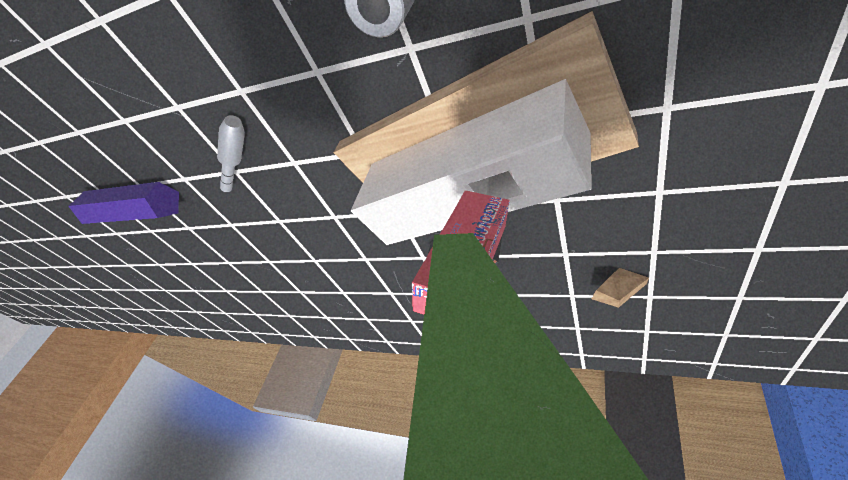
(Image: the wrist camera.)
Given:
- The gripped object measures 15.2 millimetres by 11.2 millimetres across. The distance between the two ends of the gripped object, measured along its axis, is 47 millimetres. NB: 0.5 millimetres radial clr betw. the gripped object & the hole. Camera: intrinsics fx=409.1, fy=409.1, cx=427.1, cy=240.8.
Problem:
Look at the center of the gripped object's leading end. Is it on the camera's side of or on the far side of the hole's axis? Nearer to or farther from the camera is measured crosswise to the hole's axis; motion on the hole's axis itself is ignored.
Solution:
camera's side

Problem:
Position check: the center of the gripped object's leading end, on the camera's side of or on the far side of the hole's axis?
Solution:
camera's side

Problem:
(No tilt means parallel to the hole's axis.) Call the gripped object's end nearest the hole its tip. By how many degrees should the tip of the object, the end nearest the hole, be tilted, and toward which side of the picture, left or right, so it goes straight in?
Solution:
9° to the left

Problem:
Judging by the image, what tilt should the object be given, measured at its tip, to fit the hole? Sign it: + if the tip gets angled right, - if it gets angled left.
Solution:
-9°
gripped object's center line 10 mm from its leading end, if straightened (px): (481, 230)

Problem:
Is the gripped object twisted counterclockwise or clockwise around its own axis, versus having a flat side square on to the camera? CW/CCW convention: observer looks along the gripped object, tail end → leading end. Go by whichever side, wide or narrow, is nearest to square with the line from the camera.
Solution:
counterclockwise
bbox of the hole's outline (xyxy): [467, 173, 523, 207]
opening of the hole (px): (495, 191)

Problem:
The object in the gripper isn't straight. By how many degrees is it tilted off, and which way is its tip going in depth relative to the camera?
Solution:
12°, tip away from the camera

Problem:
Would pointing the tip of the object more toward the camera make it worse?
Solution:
No
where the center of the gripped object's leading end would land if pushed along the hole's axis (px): (490, 184)

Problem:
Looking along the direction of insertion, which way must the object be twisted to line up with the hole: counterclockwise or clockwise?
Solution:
counterclockwise

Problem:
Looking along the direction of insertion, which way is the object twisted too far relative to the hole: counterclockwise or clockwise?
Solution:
clockwise

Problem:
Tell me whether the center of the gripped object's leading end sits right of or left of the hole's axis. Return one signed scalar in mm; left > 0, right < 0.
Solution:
+2.2
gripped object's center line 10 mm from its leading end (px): (477, 224)
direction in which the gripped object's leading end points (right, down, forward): [0.36, -0.60, 0.71]
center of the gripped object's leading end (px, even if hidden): (485, 207)
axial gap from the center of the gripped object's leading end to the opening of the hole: 11.1 mm
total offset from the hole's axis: 3.5 mm
